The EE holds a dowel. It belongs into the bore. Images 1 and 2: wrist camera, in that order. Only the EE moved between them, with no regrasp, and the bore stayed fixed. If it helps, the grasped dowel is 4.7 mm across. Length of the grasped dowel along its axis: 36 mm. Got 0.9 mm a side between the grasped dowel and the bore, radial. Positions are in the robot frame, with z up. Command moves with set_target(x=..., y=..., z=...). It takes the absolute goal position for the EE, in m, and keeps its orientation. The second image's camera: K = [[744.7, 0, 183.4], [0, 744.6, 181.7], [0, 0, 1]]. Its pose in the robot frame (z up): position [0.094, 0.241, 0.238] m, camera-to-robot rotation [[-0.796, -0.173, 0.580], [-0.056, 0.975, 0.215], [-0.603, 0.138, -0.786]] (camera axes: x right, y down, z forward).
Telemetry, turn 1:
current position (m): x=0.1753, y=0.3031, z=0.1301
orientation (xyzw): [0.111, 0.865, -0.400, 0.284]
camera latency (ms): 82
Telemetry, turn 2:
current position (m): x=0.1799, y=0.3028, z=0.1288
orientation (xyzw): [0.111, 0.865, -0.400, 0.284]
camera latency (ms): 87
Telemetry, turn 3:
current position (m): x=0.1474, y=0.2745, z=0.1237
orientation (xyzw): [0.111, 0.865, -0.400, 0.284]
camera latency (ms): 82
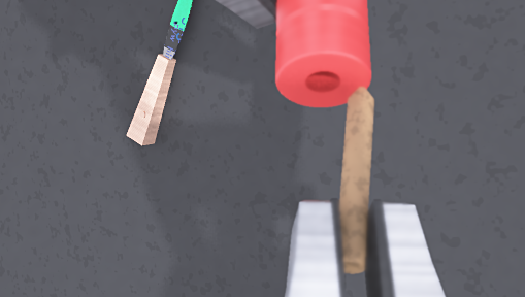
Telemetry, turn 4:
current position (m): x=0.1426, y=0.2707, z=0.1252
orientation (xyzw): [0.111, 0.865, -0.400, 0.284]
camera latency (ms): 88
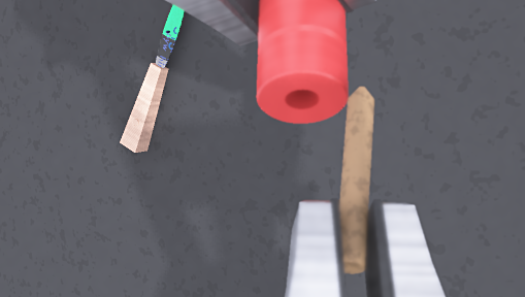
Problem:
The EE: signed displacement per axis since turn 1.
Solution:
x=-0.0327, y=-0.0324, z=-0.0049
